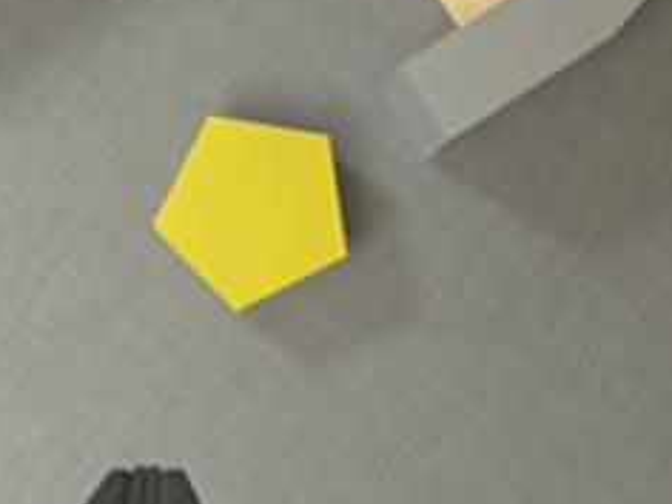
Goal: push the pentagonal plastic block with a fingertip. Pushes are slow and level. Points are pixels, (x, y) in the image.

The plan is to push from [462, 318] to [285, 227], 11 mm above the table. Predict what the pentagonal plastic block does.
It slides along with almost no turn.
